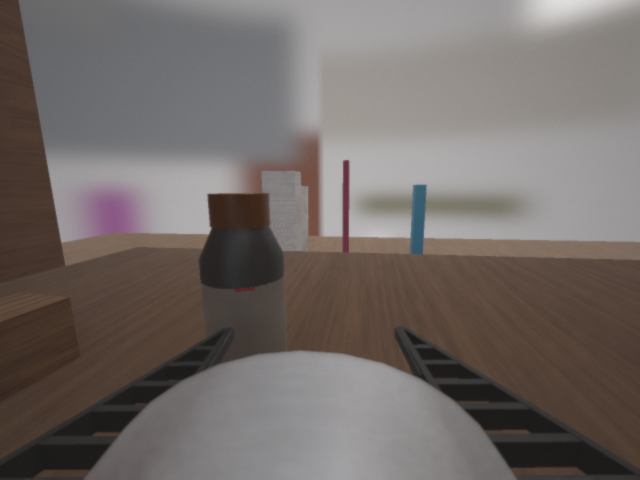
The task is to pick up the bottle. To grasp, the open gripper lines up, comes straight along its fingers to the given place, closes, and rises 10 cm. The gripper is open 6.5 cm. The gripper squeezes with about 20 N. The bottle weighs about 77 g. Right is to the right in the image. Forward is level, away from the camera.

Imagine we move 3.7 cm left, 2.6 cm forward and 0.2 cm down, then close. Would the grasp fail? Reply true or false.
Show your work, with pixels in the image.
Open fingertips: (175, 310) and (306, 309)
Their height above the table: 4.3 cm
Way in: clear.
The fingers overlap it by 1.7 cm from their tips.
Width at the pads: 3.8 cm
Once gripped, the pads press on it about 10° from head-on.
Weight: about 77 g
Center of mass: (245, 304)
The pads can hold that.
Answer: false
